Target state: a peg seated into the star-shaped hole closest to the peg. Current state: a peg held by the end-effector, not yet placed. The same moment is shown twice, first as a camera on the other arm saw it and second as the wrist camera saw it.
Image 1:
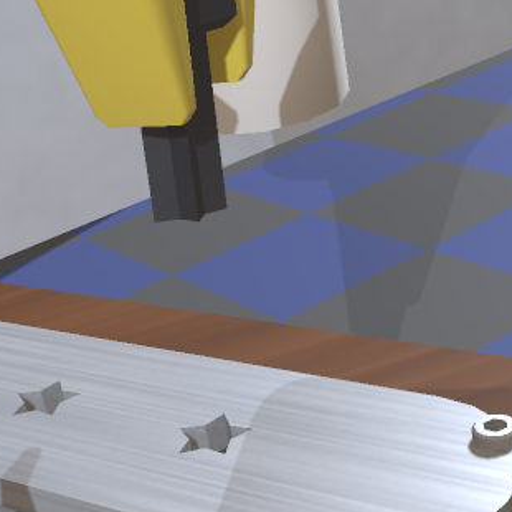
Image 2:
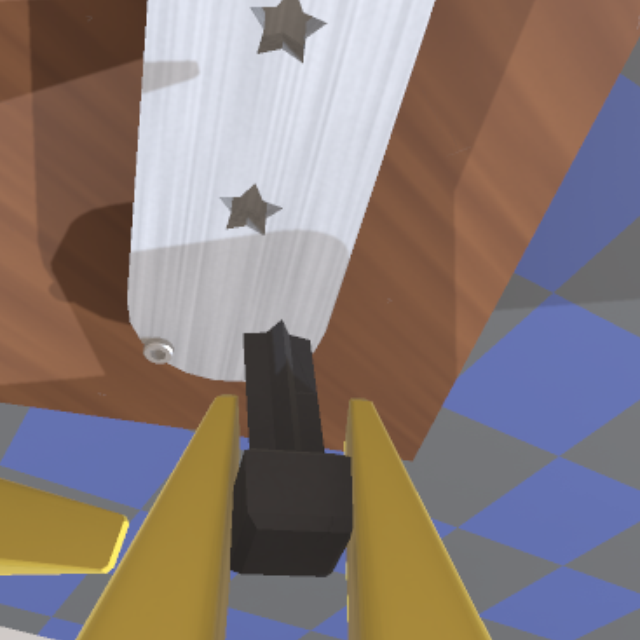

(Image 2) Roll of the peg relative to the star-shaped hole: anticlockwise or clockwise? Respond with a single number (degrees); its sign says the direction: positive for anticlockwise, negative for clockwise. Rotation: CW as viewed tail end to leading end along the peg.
-1
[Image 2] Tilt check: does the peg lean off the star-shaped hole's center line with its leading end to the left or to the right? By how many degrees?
6° left
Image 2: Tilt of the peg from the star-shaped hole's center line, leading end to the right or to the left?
Left
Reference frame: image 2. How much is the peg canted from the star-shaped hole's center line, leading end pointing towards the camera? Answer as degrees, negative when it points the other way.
1
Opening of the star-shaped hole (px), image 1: (211, 435)
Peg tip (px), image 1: (187, 212)
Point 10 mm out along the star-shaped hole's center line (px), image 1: (194, 354)
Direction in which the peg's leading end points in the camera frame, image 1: [0.11, 0.91, 0.40]
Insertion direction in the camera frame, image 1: [0.17, 0.86, 0.47]
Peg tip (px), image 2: (274, 344)
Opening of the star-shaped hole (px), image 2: (249, 211)
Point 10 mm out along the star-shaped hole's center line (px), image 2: (244, 259)
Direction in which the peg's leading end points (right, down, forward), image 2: [-0.07, -0.75, 0.65]
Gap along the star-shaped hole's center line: 24.3 mm
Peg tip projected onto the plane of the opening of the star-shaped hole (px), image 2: (281, 213)
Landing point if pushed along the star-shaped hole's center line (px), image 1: (229, 415)
